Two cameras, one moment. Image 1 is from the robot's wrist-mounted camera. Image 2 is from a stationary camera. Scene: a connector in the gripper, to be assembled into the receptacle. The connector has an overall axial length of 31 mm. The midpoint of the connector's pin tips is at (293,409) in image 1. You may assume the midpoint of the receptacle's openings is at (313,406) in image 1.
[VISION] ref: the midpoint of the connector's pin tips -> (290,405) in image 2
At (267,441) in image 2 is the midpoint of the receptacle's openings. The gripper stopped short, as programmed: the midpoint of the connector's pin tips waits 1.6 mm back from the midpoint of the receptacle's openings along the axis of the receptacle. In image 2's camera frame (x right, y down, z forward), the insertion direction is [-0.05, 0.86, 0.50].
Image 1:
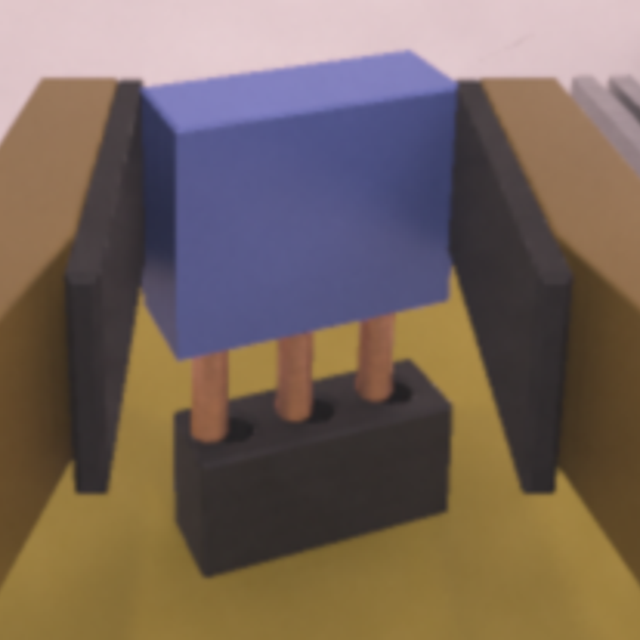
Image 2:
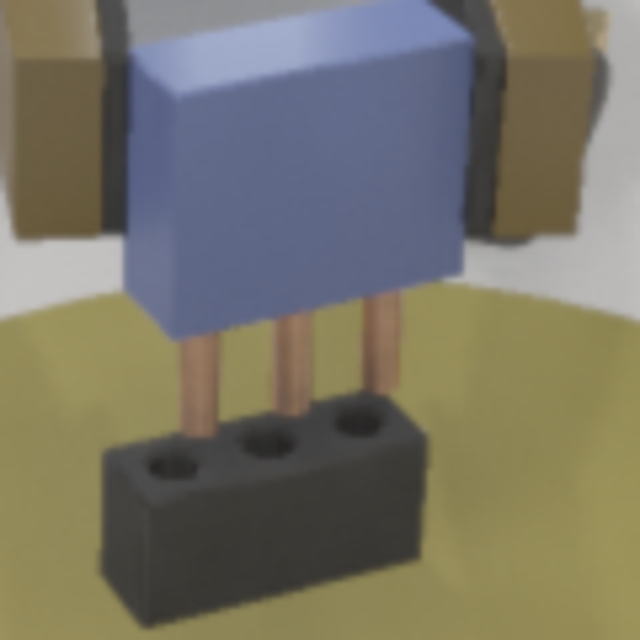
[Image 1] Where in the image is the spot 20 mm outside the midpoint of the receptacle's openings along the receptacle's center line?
(317,208)
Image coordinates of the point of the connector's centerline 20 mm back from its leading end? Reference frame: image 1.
(299,209)
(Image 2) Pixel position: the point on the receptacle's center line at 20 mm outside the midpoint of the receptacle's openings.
(277,218)
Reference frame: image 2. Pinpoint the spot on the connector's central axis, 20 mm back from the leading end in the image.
(296,177)
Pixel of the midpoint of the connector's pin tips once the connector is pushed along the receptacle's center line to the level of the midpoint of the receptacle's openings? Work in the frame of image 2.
(289,422)
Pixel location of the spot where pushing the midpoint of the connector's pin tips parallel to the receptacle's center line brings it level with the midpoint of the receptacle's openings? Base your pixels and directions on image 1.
(293,424)
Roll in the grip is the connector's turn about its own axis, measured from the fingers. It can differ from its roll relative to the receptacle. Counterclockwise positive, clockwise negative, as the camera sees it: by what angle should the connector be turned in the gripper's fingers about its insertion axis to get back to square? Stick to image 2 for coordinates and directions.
-22°
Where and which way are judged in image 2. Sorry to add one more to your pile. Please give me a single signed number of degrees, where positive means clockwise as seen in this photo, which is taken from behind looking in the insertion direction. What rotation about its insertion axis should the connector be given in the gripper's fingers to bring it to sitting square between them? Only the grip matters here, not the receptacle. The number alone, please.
22
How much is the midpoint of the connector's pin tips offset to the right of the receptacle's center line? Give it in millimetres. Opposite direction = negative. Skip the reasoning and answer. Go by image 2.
+1.7
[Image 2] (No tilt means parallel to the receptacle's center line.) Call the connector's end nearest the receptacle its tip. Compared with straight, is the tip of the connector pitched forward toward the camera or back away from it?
The tip is pitched forward toward the camera.
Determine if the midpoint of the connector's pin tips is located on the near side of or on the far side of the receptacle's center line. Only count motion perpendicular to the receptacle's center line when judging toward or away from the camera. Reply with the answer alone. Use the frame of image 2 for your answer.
Far side
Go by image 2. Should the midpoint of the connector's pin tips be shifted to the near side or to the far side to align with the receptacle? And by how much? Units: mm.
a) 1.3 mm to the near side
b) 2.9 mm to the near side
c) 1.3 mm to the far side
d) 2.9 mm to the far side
b
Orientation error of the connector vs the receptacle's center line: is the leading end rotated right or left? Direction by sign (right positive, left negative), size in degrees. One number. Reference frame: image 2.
+1
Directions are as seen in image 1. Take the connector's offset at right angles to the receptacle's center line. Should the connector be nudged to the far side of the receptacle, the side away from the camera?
Yes
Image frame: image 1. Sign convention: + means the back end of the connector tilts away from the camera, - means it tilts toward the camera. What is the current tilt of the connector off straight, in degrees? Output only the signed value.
-2
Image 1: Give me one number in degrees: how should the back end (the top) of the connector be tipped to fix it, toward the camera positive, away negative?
-2°
